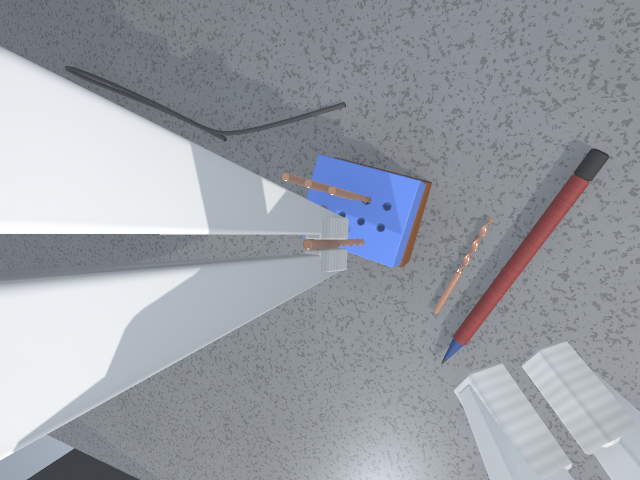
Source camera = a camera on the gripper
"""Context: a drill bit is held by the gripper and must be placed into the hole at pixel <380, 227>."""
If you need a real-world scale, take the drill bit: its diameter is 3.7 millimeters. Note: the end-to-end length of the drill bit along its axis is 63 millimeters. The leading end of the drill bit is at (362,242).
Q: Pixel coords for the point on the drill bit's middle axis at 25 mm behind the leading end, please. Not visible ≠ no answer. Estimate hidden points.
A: (345,243)

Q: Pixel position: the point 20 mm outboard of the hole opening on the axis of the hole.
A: (368,226)

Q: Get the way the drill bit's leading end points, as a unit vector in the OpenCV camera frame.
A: [0.38, -0.01, 0.92]

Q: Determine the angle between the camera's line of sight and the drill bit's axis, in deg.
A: 18.0

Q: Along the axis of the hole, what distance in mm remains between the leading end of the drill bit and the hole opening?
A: 6.9 mm

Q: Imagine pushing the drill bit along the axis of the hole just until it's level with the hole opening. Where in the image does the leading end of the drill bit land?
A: (366,242)

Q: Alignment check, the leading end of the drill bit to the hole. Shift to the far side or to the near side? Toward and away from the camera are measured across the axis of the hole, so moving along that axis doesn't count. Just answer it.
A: Near side

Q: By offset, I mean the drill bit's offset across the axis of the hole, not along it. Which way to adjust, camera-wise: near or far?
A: Near.
